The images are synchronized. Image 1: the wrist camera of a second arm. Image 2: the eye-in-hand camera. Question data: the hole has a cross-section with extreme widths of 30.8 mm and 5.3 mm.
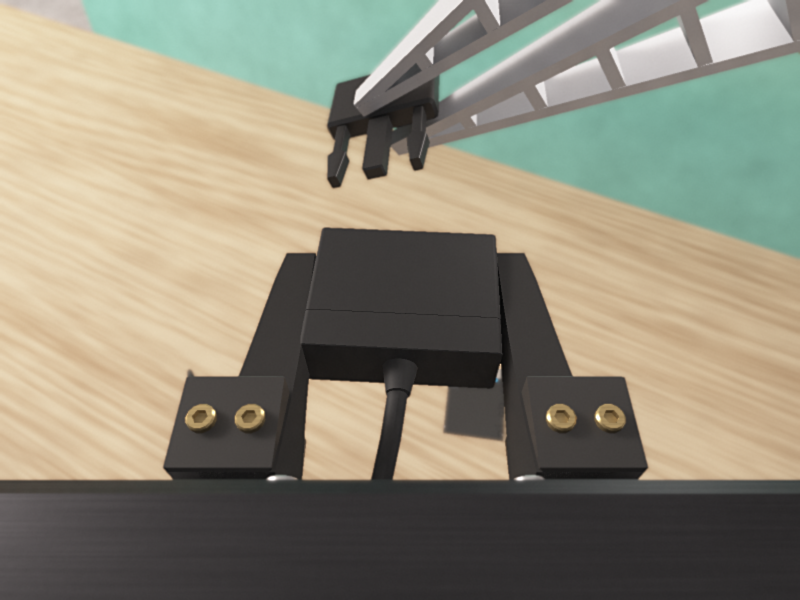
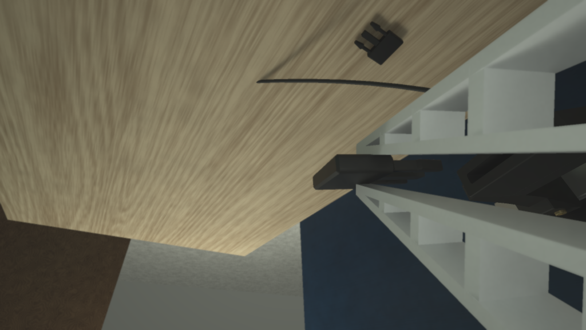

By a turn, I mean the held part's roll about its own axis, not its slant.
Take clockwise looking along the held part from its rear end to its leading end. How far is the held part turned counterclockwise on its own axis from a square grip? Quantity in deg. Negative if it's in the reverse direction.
18
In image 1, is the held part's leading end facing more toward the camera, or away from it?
toward
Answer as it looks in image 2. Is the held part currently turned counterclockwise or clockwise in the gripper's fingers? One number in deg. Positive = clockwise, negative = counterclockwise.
-18
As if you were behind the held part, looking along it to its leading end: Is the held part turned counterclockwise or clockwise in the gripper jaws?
counterclockwise
